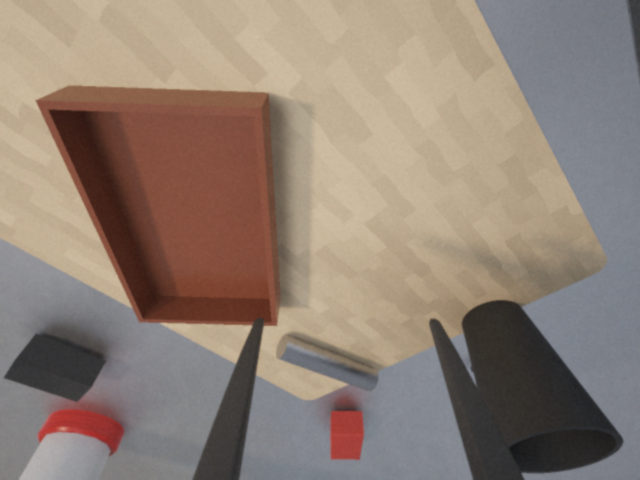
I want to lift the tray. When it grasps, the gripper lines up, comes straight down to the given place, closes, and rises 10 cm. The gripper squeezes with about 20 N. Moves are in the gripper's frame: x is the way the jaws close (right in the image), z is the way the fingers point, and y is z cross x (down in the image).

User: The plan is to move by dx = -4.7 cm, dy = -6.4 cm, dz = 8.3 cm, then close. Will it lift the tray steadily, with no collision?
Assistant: No

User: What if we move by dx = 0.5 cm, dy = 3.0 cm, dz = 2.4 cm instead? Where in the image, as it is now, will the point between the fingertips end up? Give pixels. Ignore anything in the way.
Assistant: (351, 320)

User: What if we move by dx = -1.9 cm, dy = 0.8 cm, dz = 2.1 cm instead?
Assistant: (304, 296)

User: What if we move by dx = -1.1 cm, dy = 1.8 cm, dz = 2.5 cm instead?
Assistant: (320, 304)

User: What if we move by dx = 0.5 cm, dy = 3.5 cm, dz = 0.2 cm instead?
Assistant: (352, 362)
